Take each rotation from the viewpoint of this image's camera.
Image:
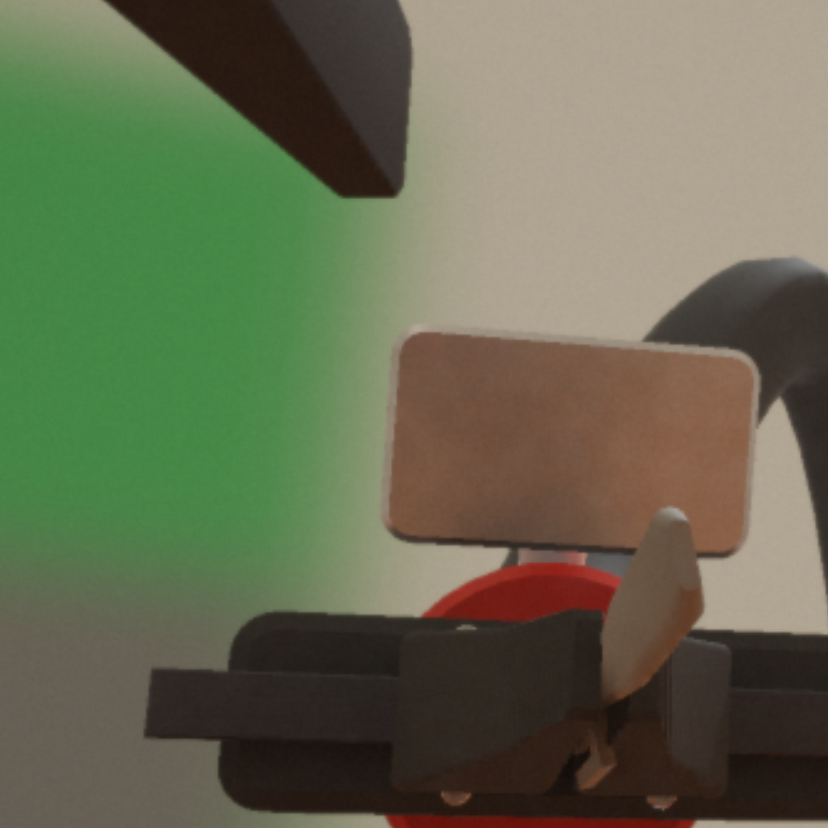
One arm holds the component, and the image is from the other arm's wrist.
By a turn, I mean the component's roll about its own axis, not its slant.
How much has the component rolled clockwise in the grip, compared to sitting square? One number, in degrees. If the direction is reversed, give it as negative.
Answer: -13.4
